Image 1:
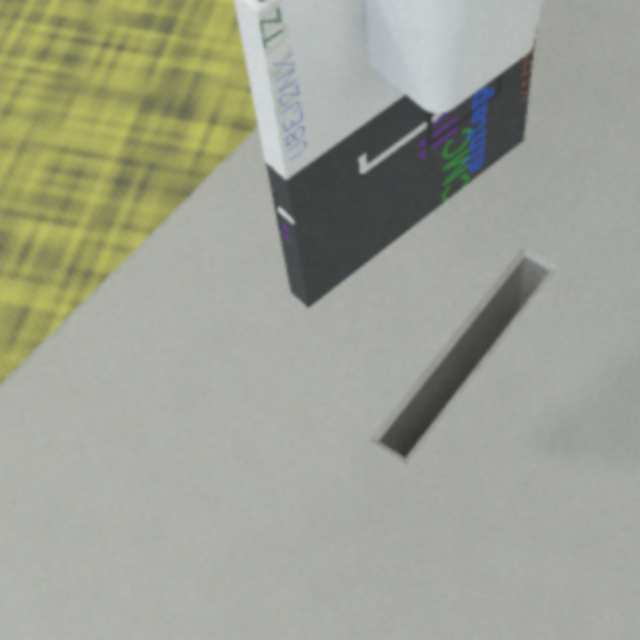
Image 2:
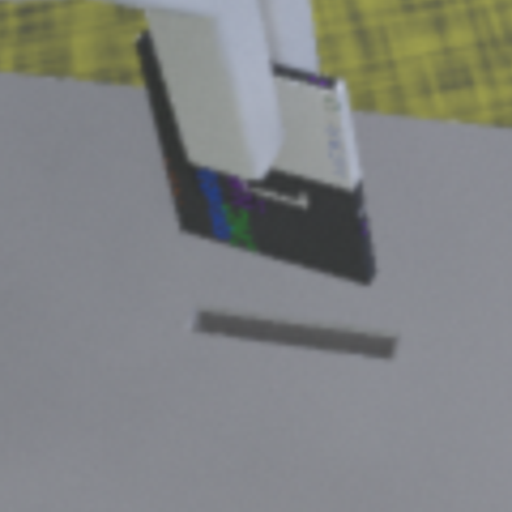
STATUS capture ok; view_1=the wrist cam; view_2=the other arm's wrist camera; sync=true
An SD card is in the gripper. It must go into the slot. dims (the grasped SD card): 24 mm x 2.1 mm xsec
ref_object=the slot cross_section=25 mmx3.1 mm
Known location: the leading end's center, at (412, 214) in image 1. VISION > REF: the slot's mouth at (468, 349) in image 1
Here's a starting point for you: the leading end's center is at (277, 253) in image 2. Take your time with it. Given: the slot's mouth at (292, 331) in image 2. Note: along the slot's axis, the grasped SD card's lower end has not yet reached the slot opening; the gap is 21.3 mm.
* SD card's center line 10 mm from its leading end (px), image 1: (411, 136)
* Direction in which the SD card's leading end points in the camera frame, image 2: [0.14, 0.78, 0.61]
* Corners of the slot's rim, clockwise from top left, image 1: (525, 252), (551, 267), (405, 456), (378, 438)
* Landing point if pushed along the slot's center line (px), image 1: (416, 338)
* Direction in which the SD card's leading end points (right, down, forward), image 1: [-0.04, 0.51, 0.86]
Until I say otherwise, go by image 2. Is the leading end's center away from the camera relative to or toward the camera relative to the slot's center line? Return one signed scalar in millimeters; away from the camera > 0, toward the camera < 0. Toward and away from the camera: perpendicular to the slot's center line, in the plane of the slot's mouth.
-5.2
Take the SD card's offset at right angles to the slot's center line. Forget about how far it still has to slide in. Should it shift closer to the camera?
No
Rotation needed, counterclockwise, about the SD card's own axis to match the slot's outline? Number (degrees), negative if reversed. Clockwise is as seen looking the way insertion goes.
11
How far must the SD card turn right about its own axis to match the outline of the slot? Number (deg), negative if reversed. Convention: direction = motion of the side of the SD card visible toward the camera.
11
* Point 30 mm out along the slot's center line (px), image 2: (262, 168)
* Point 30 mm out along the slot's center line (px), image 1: (478, 162)
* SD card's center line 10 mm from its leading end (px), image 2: (265, 195)
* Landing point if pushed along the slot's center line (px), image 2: (298, 366)
